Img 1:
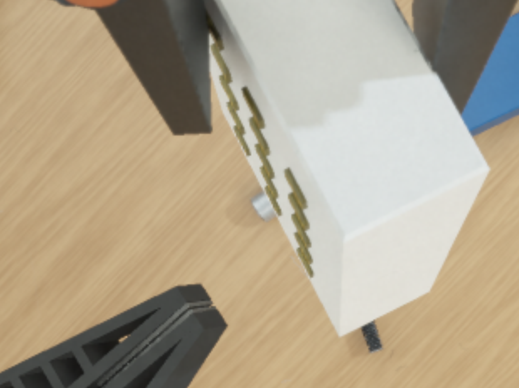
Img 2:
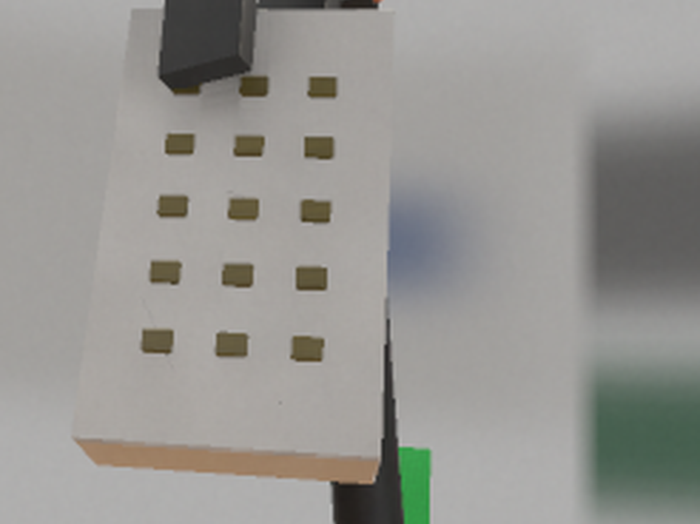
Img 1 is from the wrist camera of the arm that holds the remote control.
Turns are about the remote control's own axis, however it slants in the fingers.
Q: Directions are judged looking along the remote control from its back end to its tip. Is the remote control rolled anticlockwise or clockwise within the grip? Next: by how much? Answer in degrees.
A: 24° anticlockwise
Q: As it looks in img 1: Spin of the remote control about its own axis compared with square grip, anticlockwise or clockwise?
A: anticlockwise
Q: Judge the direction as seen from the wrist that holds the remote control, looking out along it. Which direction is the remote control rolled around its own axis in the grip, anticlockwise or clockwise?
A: anticlockwise
